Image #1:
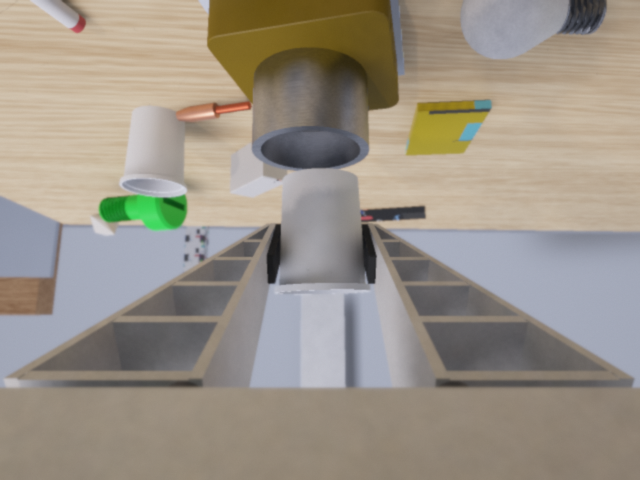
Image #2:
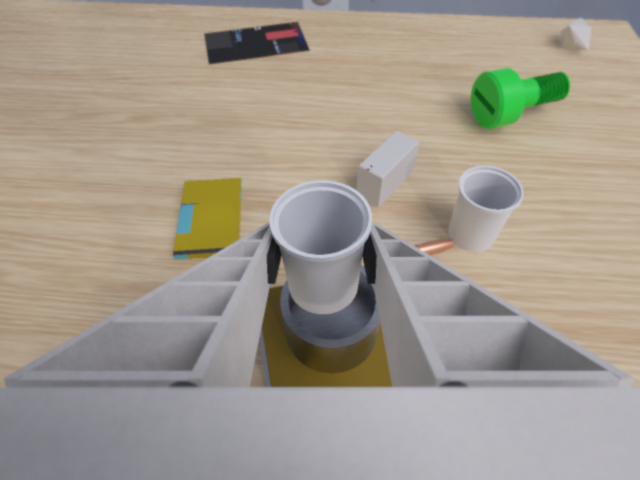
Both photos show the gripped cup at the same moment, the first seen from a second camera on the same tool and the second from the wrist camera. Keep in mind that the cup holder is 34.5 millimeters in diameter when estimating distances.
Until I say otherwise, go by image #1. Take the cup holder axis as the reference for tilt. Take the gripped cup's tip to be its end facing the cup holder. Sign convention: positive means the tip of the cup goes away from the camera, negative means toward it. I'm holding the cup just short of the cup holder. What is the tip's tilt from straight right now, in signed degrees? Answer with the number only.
-2
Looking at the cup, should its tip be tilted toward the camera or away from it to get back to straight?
away
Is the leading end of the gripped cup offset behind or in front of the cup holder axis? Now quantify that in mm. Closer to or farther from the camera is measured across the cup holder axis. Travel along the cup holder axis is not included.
1 mm behind
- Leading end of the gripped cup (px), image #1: (320, 180)
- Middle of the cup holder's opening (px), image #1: (310, 151)
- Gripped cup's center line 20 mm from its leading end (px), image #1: (321, 237)
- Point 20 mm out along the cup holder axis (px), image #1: (310, 207)
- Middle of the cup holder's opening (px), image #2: (332, 298)
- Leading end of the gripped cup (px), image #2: (323, 283)
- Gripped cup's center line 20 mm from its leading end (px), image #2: (322, 251)
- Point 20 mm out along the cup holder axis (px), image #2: (332, 271)
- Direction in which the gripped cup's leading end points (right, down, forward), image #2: [0.02, 0.63, 0.78]
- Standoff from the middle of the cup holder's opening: 10 mm
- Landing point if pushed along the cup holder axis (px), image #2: (323, 296)
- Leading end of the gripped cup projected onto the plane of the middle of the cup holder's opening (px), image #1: (320, 152)
